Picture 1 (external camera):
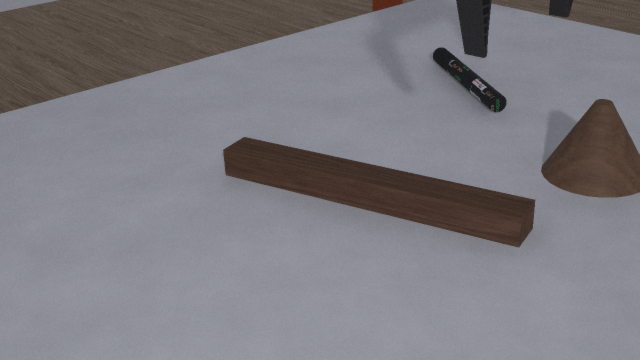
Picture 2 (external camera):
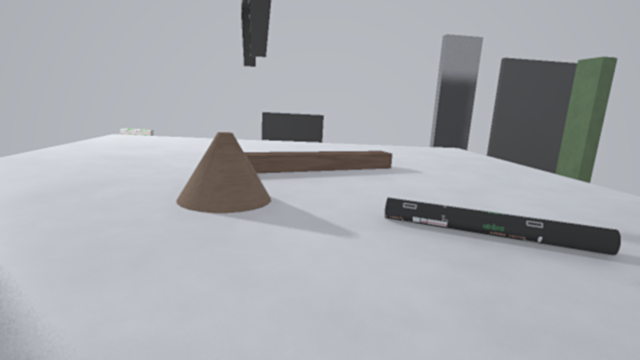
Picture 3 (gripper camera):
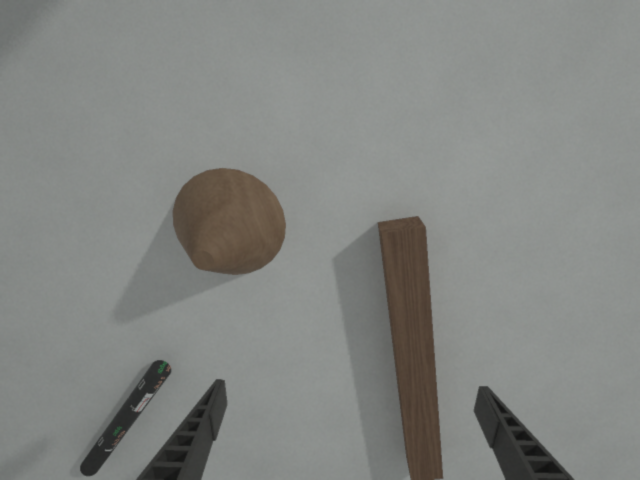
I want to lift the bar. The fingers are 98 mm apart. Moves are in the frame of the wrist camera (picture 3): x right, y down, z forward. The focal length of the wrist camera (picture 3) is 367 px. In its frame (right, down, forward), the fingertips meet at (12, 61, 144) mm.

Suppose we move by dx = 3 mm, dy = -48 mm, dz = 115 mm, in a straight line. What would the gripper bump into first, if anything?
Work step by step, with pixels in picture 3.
Path of the gripper's tip: (350, 395) to (341, 258)
Height above the table: 117 mm to -8 mm
After 97 mm, a finger hits the bar at (422, 270).
Answer: The bar

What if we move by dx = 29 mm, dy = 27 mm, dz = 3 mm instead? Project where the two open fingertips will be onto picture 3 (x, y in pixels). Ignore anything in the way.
(299, 454) and (545, 461)

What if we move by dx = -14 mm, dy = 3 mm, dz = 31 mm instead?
(214, 370) and (419, 375)

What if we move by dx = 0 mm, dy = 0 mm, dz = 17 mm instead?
(236, 375) and (459, 381)

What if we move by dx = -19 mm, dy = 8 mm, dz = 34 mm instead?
(205, 379) and (406, 384)

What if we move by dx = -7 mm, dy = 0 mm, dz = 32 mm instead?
(229, 364) and (432, 369)

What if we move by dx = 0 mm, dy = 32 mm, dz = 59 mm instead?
(253, 405) and (430, 409)
